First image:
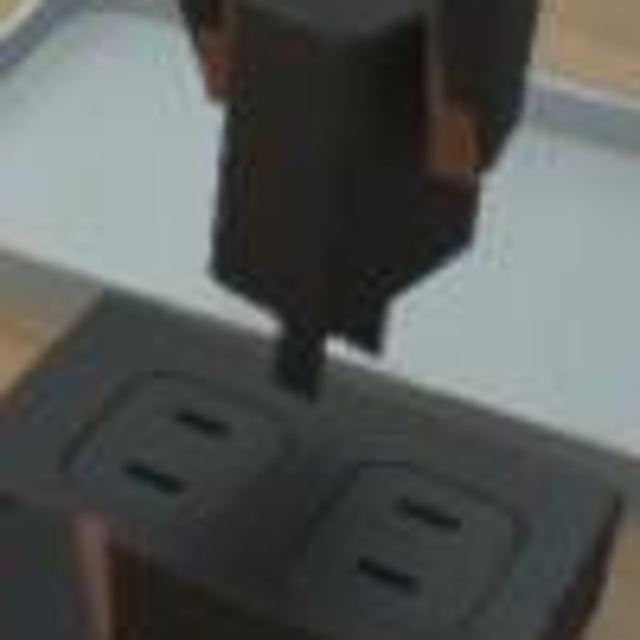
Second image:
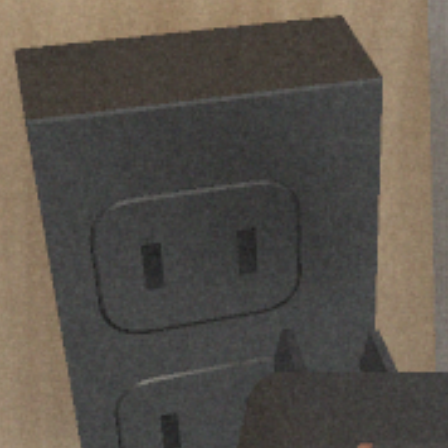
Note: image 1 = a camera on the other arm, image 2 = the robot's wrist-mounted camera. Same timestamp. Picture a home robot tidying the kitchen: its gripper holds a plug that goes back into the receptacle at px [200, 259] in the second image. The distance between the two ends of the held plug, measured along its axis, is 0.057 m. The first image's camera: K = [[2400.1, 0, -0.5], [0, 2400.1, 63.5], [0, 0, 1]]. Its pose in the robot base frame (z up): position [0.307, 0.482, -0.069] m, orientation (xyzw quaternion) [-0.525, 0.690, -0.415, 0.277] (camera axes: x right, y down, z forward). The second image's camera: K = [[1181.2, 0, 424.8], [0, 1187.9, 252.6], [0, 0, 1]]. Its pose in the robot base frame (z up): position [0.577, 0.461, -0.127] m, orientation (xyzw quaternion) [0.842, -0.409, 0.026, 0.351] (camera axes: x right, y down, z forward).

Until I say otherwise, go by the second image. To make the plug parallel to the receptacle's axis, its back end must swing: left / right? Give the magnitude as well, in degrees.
1° right
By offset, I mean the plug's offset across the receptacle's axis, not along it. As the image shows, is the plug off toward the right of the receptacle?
Yes
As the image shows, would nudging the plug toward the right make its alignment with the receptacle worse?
Yes
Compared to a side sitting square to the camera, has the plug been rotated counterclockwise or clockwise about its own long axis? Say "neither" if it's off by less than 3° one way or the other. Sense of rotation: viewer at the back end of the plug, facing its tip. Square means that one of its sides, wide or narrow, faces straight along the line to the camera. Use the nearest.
clockwise
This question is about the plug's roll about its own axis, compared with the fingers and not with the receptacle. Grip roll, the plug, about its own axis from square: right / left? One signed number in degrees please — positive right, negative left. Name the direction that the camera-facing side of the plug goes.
14
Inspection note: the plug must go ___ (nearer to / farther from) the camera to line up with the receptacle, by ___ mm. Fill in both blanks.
Nearer to, 16 mm
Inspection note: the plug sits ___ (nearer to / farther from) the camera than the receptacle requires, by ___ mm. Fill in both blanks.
Farther from, 16 mm
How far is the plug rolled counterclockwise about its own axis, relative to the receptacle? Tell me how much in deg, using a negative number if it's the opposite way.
-13
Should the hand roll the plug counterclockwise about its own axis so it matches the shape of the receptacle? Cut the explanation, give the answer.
yes
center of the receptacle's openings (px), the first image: [178, 450]
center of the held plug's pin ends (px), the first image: [327, 369]
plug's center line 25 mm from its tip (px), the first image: [349, 202]
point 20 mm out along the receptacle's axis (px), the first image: [193, 318]
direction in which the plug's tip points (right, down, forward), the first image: [-0.03, 0.86, 0.51]
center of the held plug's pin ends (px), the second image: [325, 346]
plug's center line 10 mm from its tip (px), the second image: [344, 393]
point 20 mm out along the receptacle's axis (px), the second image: [231, 353]
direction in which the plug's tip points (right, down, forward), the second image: [-0.31, -0.56, 0.76]
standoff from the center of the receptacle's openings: 8 mm
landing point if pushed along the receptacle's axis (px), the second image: [310, 310]
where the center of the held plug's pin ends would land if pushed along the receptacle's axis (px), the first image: [319, 421]
